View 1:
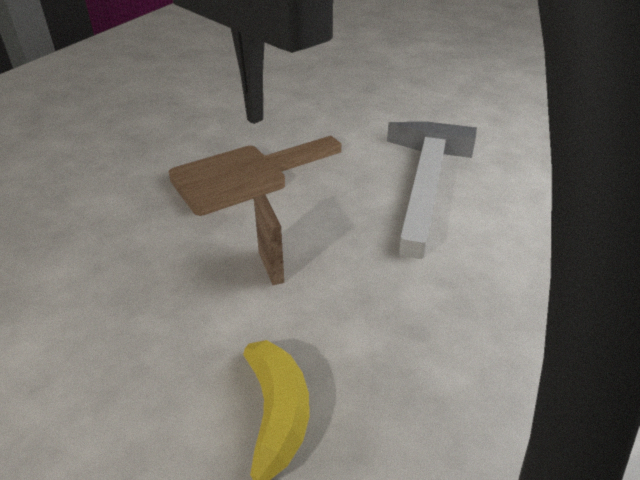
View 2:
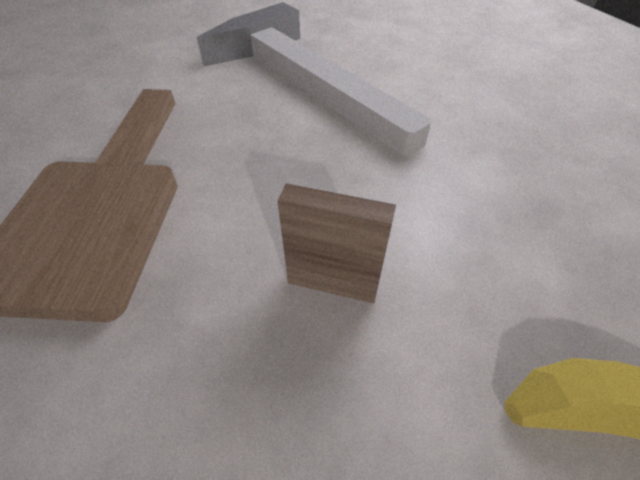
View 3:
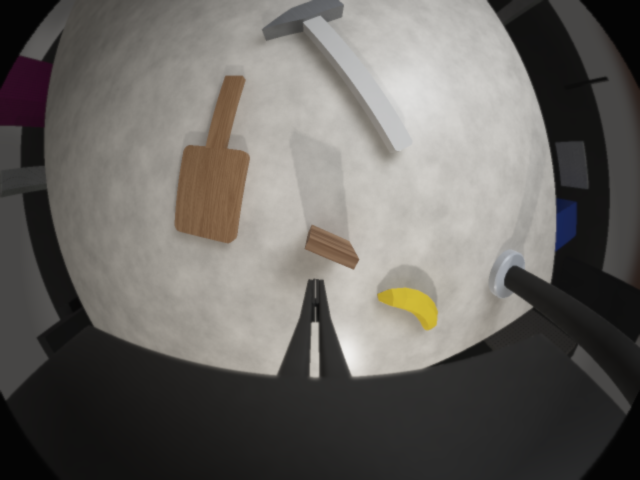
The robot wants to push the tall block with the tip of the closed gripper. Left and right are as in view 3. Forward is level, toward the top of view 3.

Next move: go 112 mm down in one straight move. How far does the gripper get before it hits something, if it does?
About 87 mm
